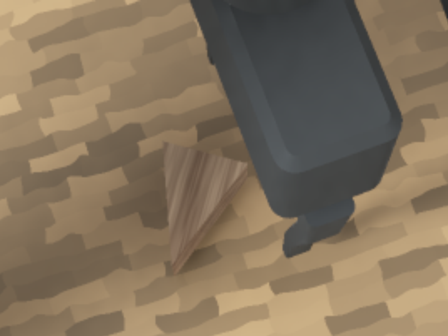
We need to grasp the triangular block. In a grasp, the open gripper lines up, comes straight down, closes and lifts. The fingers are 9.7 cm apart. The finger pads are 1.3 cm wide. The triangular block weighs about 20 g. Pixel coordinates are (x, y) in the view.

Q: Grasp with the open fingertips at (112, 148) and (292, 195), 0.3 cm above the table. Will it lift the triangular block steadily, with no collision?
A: Yes
